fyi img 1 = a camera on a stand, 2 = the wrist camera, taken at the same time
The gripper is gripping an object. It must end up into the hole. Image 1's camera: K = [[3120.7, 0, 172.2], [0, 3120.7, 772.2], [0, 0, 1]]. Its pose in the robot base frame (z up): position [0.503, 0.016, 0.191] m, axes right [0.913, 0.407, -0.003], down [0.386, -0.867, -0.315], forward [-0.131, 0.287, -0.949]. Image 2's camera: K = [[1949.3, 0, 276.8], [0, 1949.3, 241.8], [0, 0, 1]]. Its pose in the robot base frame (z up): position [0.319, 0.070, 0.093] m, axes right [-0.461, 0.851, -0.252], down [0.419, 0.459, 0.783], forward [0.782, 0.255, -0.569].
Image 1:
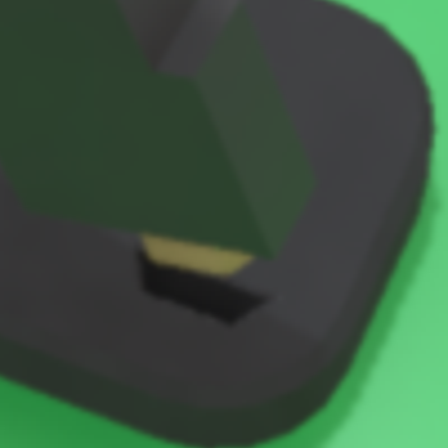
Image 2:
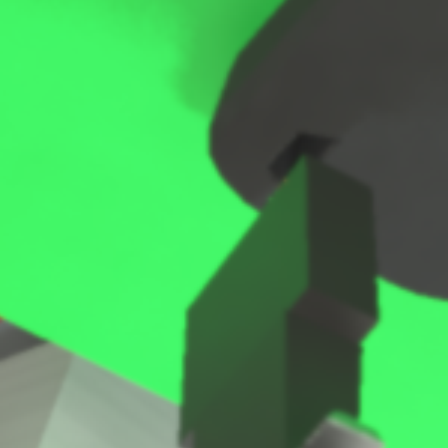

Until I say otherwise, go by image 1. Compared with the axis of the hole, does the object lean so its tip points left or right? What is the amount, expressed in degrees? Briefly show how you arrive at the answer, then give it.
Tip at (197, 257)
20 mm back along its center line: (109, 71)
If it were straight, that would be at (198, 117)
The difference has a component of 90.0 px left
At about 14.8 px/mm, that's 90.0 / 14.8 = 6.1 mm
Its rear end leans asin(6.1 / 20) = 18° that way, so its tip points right
=> 18° right

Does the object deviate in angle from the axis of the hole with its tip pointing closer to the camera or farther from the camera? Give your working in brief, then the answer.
Tip at (197, 257)
20 mm back along its center line: (109, 71)
If it were straight, that would be at (198, 117)
The difference has a component of 56.3 px farther from the camera
At about 13.03 px/mm, that's 56.3 / 13.03 = 4.3 mm
Its rear end leans asin(4.3 / 20) = 12° that way, so its tip points closer to the camera
=> Closer

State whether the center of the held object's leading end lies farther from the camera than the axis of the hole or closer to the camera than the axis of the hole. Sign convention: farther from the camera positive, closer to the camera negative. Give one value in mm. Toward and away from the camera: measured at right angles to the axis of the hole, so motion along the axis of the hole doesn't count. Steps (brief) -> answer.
Image 1: tip at (197, 257), hole at (195, 289)
Image 2: tip at (276, 205), hole at (296, 159)
Let g be the gap along the axis, d the offset away from image 1's camera, and s the offset to the right in image 1
s ≈ 0.1 mm
In image 1 it looks 2.3 mm out along the axis: 0.46 g + 0.89 d = 2.3
In image 2 it looks 4.7 mm out along the axis: 0.8 g - 0.06 d + 0.6 s = 4.7
Solving: g = 5.8 mm, d = -0.4 mm
=> -0.4

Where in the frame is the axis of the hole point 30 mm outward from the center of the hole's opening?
(197, 78)

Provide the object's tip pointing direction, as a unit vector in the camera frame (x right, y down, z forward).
[0.30, 0.50, 0.81]

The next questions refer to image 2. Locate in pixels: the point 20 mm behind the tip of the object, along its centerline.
(276, 344)

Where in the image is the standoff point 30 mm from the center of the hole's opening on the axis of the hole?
(211, 421)

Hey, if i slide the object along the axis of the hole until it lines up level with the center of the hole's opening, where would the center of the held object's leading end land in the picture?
(291, 159)

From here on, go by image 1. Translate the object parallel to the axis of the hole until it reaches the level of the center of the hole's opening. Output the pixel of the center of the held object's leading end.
(196, 294)
